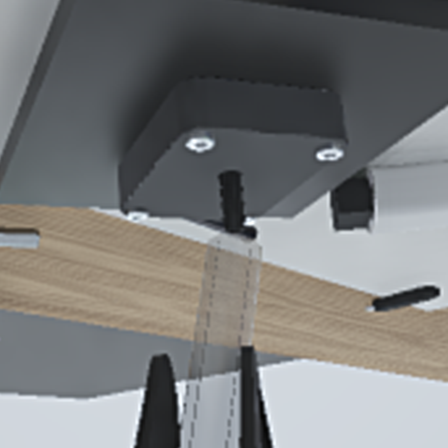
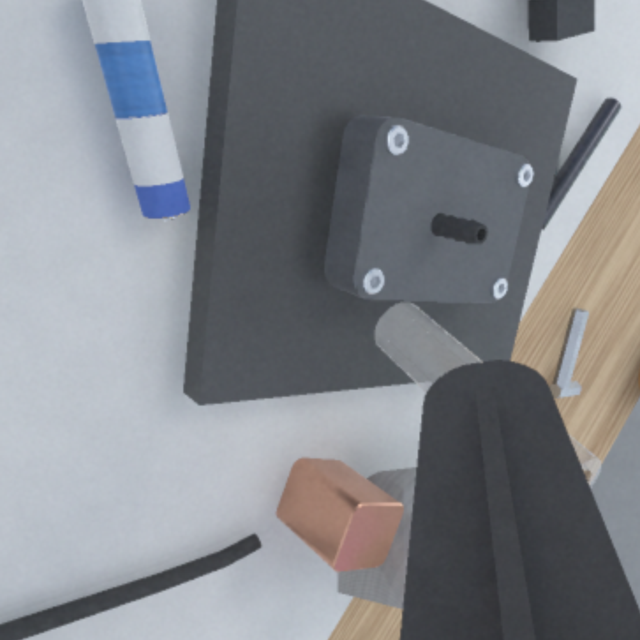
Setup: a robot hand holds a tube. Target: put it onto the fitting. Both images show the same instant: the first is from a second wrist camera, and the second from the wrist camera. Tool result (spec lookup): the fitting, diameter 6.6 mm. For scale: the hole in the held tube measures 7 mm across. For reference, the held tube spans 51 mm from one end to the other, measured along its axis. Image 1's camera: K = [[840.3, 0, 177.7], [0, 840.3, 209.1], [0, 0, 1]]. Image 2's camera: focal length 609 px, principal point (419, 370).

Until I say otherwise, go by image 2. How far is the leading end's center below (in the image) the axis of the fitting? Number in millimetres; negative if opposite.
+25.9
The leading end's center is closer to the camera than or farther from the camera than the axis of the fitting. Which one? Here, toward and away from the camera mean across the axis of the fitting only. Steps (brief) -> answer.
Image 2: leading end at (396, 325), fitting at (481, 234)
Image 1: leading end at (235, 245), fitting at (235, 230)
Let g be the gap along the axis, d the offset away from image 2's camera, and s the offset downward in image 2
s ≈ 25.9 mm
In image 2 it looks -12.5 mm out along the axis: 0.76 g + 0.64 d - 0.07 s = -12.5
In image 1 it looks -0.3 mm across the axis (right is positive): -0.56 d - 0.83 s = -0.3
Solving: g = 17.8 mm, d = -37.9 mm
=> Closer
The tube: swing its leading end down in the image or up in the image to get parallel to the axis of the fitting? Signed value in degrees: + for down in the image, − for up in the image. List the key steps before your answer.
Leading end at (396, 325)
10 mm back along its center line: (425, 351)
If it were straight, that would be at (429, 339)
The difference has a component of 12.5 px down in the image
At about 5.03 px/mm, that's 12.5 / 5.03 = 2.5 mm
Its rear end leans asin(2.5 / 10) = 14° that way, so its leading end points up in the image
=> +14
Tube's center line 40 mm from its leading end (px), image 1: (209, 437)
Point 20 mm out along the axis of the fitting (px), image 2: (542, 248)
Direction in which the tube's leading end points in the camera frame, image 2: [-0.58, -0.55, 0.60]
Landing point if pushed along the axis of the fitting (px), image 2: (345, 304)
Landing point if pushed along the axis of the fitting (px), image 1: (227, 166)
